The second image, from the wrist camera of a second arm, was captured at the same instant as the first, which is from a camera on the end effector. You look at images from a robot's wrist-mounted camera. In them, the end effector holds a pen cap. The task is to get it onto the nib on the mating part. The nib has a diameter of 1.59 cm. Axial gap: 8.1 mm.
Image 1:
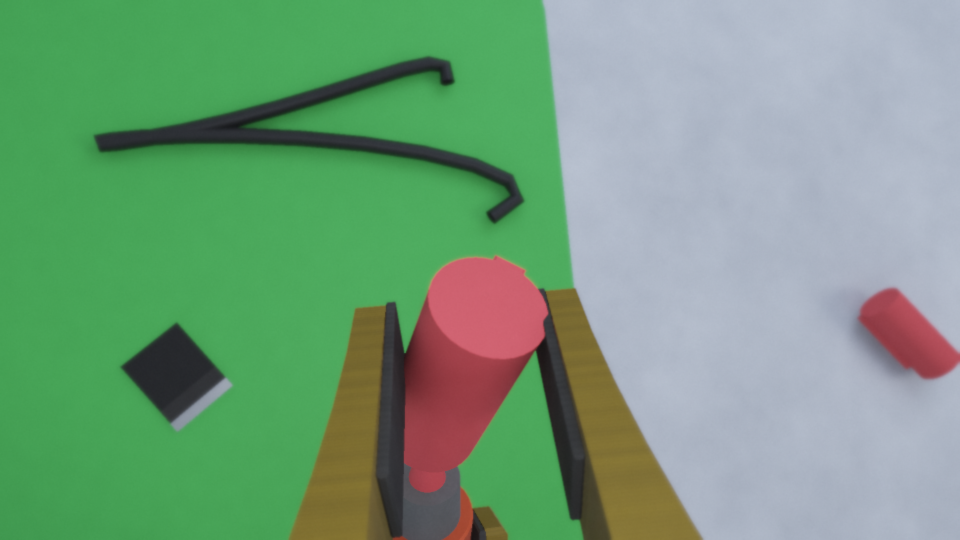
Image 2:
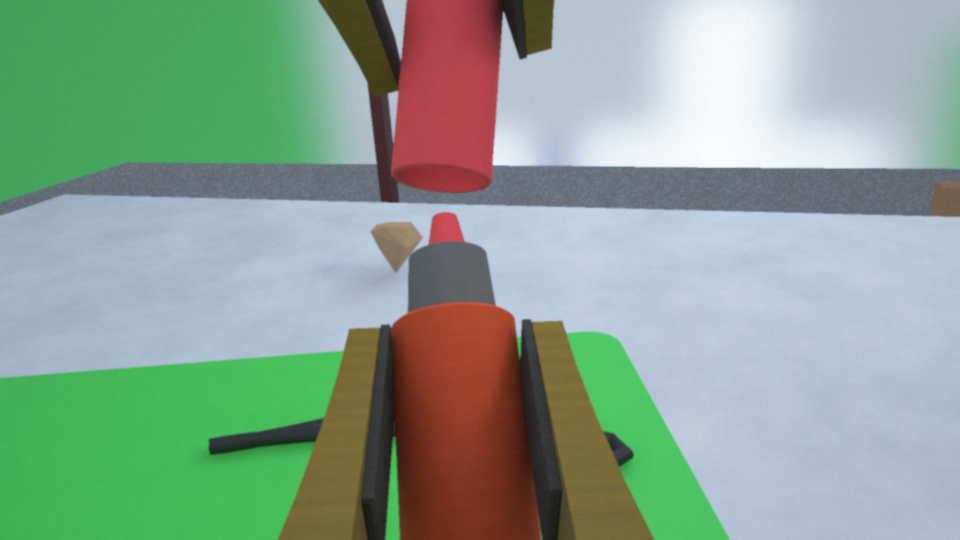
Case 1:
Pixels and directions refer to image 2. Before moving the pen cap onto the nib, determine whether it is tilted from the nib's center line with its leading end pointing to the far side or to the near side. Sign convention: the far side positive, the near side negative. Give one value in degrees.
15.1
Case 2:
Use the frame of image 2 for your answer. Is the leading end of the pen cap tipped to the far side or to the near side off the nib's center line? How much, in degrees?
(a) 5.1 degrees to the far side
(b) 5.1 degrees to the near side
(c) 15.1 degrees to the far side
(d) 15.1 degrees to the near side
c
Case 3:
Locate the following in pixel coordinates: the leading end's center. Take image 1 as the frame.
(430, 426)
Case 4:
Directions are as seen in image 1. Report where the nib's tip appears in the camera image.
(428, 451)
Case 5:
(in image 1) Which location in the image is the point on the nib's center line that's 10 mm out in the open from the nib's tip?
(430, 418)
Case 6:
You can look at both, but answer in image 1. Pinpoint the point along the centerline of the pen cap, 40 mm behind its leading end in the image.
(487, 309)
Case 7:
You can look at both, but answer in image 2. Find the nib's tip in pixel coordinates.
(444, 217)
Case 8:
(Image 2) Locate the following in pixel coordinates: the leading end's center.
(441, 180)
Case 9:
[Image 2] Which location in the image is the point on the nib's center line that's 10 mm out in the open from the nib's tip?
(440, 172)
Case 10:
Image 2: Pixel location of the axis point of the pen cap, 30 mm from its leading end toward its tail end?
(452, 34)
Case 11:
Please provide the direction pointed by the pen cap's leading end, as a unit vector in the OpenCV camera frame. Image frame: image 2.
[-0.07, 0.99, -0.14]
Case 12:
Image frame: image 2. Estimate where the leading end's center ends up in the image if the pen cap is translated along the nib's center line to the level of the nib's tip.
(444, 217)
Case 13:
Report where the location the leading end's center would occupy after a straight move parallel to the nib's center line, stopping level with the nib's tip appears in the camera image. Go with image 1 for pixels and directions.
(428, 452)
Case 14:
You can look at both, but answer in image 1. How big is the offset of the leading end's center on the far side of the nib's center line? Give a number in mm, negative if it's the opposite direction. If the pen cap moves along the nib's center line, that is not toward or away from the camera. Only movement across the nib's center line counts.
-0.2
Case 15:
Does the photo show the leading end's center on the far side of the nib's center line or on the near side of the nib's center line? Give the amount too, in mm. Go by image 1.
Near side, 0.2 mm
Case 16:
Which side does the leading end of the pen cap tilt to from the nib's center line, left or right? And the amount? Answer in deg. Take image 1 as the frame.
Left, 11.5 degrees
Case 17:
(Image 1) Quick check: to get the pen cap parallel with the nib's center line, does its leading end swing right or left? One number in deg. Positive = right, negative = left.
11.5
